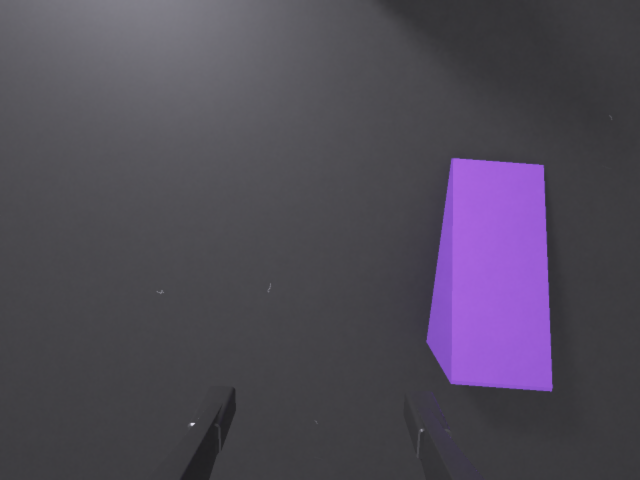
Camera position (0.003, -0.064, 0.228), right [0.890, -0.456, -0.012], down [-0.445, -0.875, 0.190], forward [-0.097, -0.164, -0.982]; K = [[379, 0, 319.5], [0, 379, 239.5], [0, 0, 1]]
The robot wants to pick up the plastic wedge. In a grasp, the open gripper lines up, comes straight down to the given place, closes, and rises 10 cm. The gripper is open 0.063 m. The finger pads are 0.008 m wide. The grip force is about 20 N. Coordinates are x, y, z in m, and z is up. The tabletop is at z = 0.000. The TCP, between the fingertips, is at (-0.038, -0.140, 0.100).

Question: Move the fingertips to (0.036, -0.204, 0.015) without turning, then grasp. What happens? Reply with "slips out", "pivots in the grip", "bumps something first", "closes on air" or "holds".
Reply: holds

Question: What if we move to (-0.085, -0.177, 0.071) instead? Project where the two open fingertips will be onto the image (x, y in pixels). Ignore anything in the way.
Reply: (200, 466) and (332, 469)

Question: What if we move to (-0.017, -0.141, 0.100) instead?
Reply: (286, 379) and (456, 383)
